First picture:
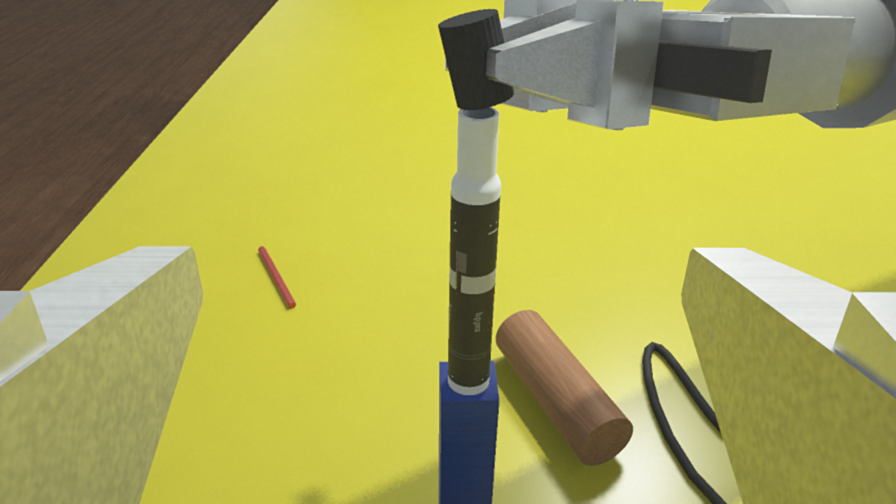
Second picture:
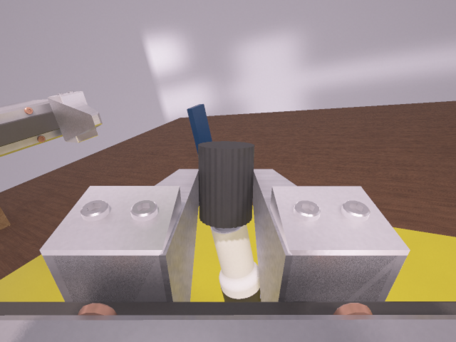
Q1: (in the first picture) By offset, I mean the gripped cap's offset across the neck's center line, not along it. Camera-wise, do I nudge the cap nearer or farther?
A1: nearer

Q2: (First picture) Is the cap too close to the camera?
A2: No.

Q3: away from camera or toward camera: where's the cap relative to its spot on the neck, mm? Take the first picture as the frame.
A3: away from camera, 1 mm

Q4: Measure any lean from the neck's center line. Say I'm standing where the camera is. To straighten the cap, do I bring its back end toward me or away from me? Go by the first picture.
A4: Toward

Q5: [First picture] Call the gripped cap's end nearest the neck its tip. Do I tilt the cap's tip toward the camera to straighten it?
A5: No.

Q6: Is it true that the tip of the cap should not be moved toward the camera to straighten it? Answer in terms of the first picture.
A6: Yes

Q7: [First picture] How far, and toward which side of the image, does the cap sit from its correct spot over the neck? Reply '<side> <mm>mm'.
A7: right 2mm

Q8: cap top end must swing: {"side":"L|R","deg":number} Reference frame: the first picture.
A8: {"side":"R","deg":14.3}

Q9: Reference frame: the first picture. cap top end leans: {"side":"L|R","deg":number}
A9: {"side":"L","deg":14.3}
